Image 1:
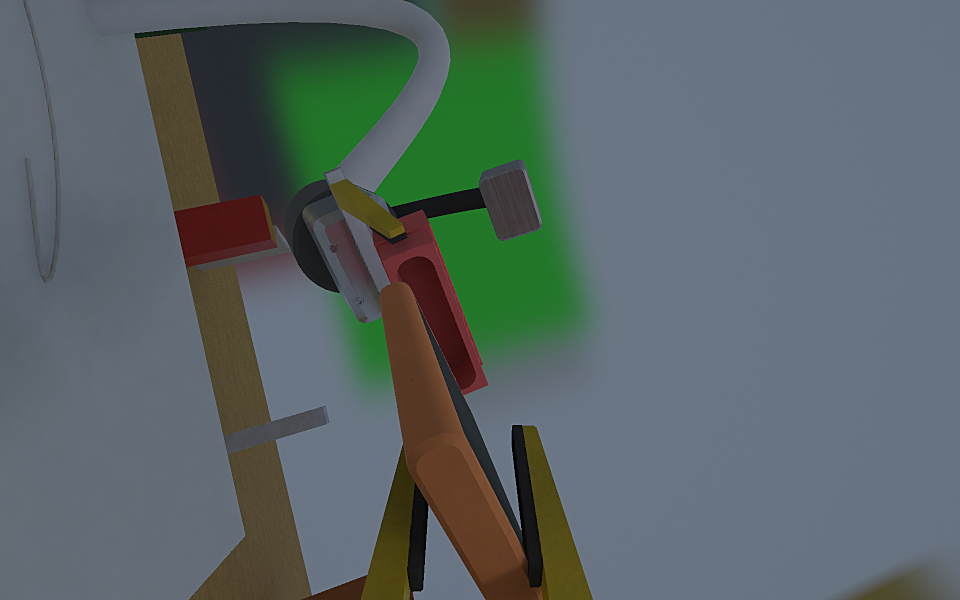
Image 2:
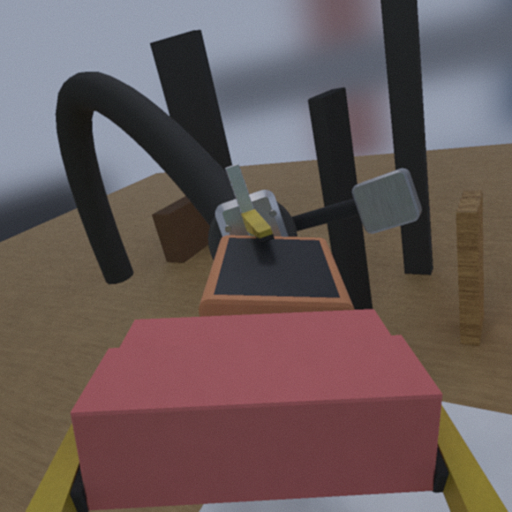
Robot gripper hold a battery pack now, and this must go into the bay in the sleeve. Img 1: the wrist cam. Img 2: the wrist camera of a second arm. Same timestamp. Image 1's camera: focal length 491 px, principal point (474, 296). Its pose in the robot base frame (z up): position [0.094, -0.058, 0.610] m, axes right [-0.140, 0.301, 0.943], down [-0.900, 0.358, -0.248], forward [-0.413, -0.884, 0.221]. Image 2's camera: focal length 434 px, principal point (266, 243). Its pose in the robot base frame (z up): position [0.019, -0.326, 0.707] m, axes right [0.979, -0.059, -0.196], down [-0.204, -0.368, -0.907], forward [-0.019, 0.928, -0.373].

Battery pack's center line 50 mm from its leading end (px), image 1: (461, 459)
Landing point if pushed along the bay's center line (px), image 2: (283, 362)
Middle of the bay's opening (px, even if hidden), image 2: (256, 345)
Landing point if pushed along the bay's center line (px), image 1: (417, 317)
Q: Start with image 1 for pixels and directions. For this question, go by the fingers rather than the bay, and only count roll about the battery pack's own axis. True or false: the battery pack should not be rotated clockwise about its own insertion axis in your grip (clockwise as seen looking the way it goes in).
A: False
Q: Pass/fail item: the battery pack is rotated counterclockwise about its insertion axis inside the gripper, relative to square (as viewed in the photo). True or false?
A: True
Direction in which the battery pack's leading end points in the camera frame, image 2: [0.00, 0.32, -0.95]
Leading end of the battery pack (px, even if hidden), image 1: (428, 358)
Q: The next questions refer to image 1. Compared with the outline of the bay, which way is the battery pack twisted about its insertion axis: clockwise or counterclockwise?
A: It's twisted counterclockwise.
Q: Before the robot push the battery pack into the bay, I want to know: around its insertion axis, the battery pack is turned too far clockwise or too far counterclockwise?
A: Too far counterclockwise
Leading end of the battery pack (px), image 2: (276, 314)
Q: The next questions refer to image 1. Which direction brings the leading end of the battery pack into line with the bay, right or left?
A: Right
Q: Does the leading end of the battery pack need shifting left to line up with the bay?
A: No
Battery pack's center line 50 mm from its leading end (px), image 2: (274, 263)
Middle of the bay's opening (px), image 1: (439, 328)
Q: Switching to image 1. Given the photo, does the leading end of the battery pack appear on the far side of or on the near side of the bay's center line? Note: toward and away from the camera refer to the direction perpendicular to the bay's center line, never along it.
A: Near side
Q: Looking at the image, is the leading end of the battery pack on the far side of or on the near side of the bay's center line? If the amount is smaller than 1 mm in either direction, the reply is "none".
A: Near side
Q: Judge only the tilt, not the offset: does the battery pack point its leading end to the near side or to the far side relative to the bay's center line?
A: Far side
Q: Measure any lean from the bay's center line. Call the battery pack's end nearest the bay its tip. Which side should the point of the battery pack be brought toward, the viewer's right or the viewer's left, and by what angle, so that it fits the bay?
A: The viewer's right, 2°
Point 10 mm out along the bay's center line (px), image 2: (256, 328)
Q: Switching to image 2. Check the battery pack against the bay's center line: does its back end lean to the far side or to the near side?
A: Near side
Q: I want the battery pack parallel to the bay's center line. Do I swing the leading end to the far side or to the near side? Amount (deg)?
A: Near side, 2 deg
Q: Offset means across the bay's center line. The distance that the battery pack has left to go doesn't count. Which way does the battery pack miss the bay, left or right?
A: right
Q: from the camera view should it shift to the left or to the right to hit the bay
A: to the left
